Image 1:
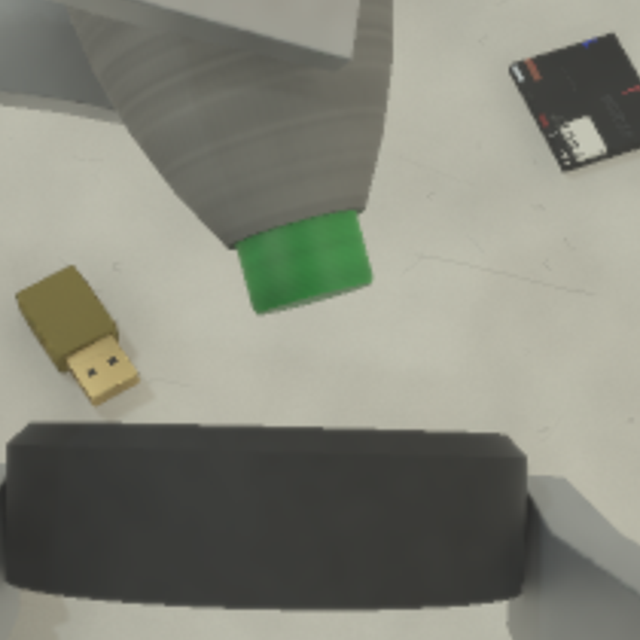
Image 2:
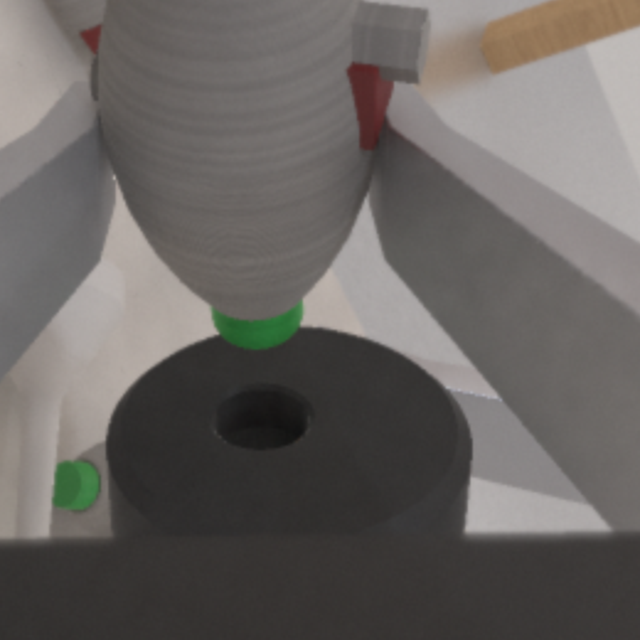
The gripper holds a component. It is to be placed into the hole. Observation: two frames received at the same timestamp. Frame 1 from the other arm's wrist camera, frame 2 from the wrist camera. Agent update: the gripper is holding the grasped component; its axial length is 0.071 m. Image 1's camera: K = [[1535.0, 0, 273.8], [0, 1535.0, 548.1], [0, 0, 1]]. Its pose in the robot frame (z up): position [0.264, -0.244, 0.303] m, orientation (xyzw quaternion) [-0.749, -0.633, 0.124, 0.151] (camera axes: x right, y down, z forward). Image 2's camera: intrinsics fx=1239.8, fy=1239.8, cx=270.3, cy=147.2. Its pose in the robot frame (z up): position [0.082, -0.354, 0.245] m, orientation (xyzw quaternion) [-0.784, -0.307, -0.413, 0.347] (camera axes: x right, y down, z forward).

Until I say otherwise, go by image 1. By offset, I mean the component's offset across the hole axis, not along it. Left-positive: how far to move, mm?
5.0 mm
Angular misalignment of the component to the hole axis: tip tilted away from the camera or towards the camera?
Away
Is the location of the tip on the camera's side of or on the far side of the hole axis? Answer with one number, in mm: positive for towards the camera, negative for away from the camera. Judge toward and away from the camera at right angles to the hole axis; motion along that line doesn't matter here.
-2.1
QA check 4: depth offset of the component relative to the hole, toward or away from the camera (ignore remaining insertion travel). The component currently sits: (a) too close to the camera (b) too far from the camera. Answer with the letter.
b
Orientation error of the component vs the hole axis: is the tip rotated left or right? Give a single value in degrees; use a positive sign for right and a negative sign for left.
16.6
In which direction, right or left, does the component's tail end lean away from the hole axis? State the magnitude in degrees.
Left, 16.6 deg
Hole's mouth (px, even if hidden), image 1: (264, 428)
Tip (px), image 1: (314, 299)
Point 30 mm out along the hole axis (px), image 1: (271, 142)
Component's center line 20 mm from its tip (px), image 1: (265, 115)
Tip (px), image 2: (257, 314)
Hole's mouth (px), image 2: (261, 415)
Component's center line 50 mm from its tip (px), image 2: (235, 38)
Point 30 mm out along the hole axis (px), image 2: (261, 236)
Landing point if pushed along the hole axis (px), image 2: (257, 393)
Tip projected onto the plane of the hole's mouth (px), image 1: (311, 430)
